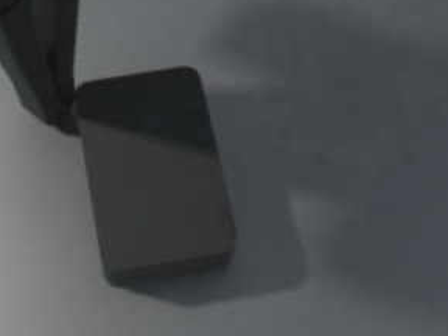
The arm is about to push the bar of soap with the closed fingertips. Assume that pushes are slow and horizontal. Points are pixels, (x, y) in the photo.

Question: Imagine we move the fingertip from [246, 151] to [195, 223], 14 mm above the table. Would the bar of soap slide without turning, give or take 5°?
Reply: No.

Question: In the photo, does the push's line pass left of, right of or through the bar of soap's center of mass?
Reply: Right of it

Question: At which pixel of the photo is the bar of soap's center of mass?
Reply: [152, 174]

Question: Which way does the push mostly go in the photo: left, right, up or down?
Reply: down
